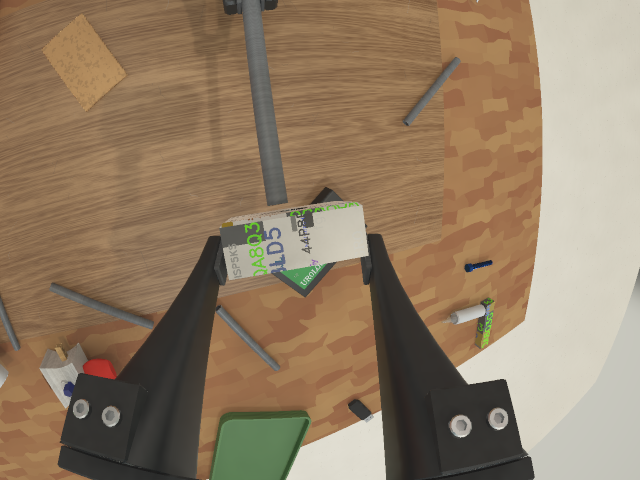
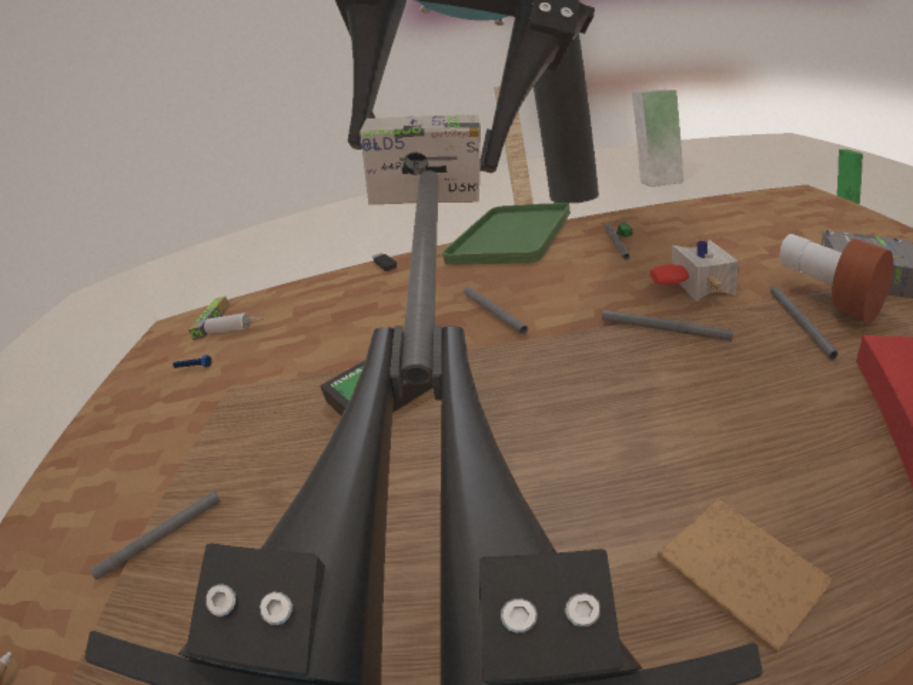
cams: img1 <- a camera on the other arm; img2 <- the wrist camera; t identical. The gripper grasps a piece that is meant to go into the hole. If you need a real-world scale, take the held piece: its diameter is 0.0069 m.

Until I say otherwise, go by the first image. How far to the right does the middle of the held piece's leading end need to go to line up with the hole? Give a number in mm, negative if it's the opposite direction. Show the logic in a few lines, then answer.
Leading end at [277, 204], hole at [293, 209]
Gap along the axis ≈ 2.2 mm
Pushed straight in, it lands at [278, 211]
Its miss has a component of 15.2 px to the left
Scale that way ≈ 3.1 px/mm
Offset = 15.2 / 3.1 = 4.9 mm
Answer: 4.9

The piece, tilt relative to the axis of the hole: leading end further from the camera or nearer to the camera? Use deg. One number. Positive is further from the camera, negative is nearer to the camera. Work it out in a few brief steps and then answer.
Leading end at [277, 204]
50 mm back along its center line: [257, 64]
If it were straight, that would be at [258, 61]
The difference has a component of 2.4 px further from the camera
At about 1.07 px/mm, that's 2.4 / 1.07 = 2.2 mm
Its back end leans asin(2.2 / 50) = 3° that way, so its leading end points nearer to the camera
Answer: -3

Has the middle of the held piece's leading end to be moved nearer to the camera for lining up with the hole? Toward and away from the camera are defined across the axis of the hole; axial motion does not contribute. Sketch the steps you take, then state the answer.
The first image: leading end at [277, 204], hole at [293, 209]
The second image: leading end at [429, 179], hole at [415, 163]
Let g be the gap along the axis, d the offset away from the first image's camera, and s the offset to the right in the first image
s ≈ -4.9 mm
In the first image it looks 2.5 mm out along the axis: 1.0 g + 0.05 d = 2.5
In the second image it looks 4.7 mm out along the axis: 0.39 g + 0.91 d + 0.12 s = 4.7
Solving: g = 2.3 mm, d = 4.8 mm
Answer: Yes
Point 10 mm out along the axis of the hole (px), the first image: [289, 178]
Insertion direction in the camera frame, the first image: [0.14, 0.98, 0.15]
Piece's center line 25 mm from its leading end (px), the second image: [426, 215]
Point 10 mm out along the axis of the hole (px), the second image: [413, 175]
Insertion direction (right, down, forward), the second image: [-0.01, -0.69, 0.72]
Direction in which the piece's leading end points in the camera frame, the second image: [-0.02, -0.73, 0.69]
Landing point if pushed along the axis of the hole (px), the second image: [429, 176]

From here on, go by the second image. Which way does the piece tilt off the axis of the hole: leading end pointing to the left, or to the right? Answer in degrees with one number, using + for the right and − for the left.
-1
